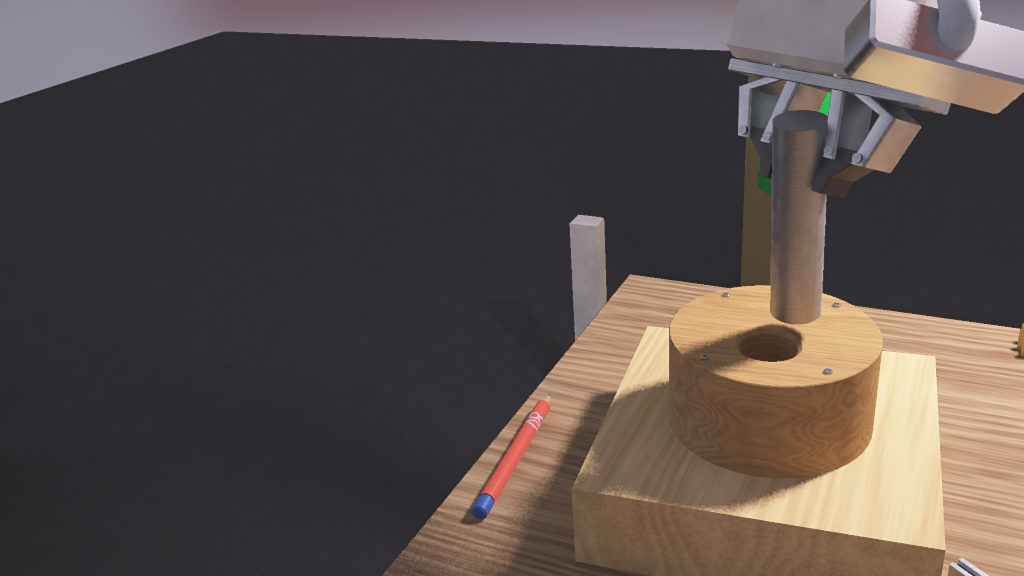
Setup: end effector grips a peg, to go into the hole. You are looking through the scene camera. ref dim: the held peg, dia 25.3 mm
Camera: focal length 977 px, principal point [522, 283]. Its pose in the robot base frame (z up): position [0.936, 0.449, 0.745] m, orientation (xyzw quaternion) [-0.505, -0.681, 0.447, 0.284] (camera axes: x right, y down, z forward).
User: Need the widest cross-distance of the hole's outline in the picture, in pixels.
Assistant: 60
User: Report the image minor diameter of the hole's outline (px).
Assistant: 29
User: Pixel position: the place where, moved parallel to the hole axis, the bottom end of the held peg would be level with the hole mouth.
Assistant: [794, 330]
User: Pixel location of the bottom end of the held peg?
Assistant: [795, 310]
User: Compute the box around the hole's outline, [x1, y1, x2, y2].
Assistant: [738, 330, 798, 359]
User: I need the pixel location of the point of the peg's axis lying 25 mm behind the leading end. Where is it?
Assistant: [796, 268]
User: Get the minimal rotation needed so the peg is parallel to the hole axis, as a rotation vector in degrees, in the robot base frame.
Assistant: [-1, -6, 0]
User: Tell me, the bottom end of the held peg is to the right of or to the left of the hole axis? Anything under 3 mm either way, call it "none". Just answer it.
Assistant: right
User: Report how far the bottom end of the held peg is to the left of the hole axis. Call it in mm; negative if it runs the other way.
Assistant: -12.4
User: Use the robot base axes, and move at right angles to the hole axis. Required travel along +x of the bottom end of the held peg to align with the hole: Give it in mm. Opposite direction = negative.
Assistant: 17.2
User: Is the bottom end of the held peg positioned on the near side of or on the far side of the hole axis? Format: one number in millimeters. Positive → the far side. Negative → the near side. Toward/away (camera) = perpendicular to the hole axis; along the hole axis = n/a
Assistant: 16.3
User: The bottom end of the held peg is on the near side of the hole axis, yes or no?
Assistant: no
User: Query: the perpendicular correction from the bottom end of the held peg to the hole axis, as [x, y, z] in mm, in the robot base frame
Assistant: [17.2, -11.1, 0.0]
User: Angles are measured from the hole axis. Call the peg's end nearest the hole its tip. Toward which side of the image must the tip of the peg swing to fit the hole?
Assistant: Left
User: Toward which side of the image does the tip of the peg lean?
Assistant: Right
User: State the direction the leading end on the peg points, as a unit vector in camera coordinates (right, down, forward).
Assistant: [0.12, 0.85, 0.51]
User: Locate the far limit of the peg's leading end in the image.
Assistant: [796, 297]
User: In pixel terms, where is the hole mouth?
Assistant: [768, 344]
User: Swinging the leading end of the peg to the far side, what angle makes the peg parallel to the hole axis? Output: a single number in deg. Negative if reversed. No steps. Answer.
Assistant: -6
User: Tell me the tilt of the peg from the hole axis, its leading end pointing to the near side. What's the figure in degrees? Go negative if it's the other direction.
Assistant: -6
